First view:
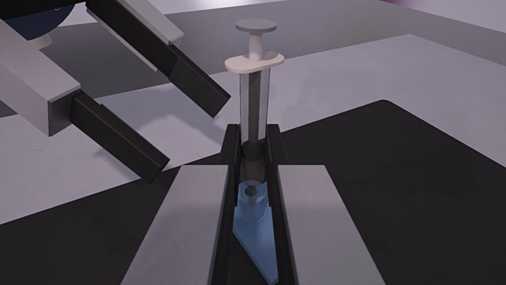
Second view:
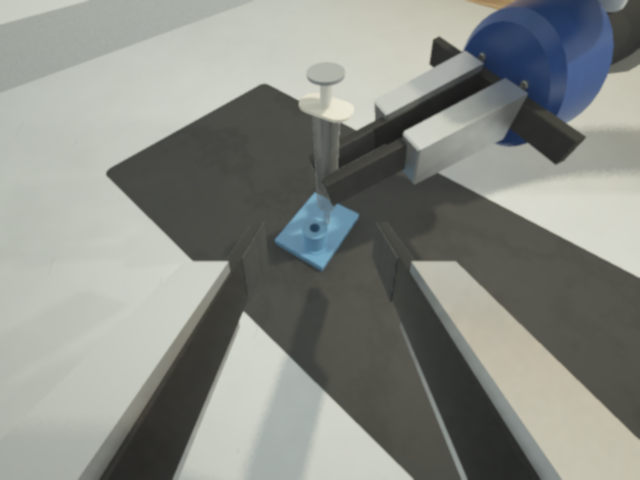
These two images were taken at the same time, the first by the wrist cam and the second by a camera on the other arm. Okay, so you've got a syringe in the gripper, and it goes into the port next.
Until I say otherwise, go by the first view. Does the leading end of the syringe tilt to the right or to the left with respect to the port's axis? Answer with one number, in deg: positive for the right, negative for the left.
-1
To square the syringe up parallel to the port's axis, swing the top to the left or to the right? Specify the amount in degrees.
Left, 1°
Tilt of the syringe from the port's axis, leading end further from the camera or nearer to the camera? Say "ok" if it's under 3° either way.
ok
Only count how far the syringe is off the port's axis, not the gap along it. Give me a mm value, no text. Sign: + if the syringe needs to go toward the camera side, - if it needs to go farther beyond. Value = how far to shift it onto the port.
-11.2
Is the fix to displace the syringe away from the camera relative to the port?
Yes
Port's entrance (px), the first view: [250, 191]
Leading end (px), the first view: [251, 203]
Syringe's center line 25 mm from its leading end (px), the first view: [252, 178]
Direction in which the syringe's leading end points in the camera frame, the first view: [-0.02, 0.78, 0.62]
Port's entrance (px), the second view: [314, 227]
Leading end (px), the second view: [326, 222]
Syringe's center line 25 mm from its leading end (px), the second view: [326, 204]
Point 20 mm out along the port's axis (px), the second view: [314, 213]
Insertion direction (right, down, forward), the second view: [-0.01, 0.50, 0.87]
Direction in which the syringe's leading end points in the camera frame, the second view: [0.03, 0.50, 0.86]
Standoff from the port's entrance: 0.5 mm
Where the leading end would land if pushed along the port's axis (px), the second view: [326, 223]
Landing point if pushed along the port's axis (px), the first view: [251, 204]
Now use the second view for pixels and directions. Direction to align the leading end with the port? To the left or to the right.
Left
